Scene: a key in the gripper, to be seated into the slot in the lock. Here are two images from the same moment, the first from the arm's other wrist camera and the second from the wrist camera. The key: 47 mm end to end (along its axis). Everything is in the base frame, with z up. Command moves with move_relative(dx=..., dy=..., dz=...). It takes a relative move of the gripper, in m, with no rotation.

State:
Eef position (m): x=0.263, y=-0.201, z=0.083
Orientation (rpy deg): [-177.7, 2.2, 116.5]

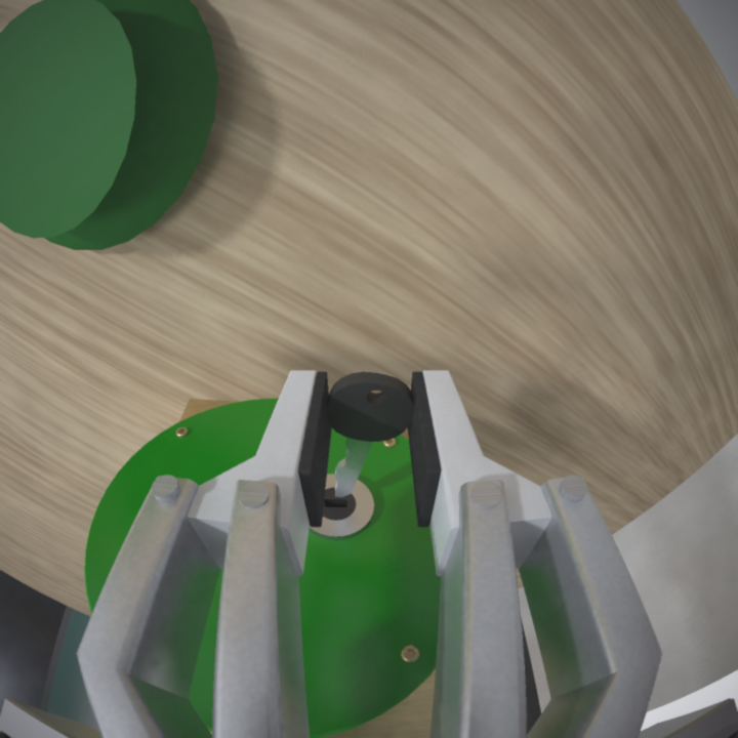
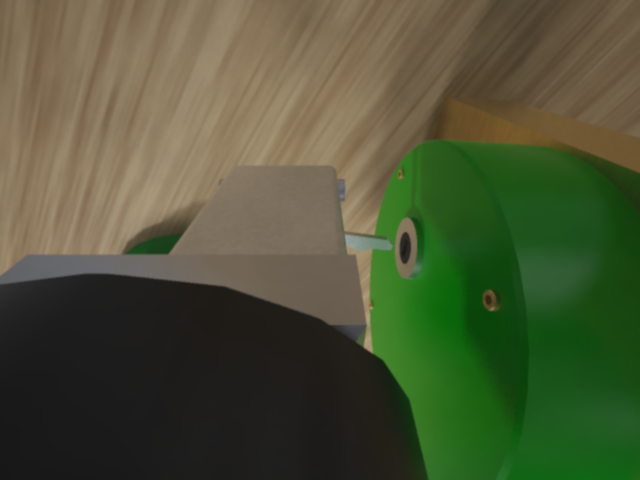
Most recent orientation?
[-177.7, 2.2, 116.5]
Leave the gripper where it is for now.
move_relative(dx=0.000, dy=0.000, dz=0.000)
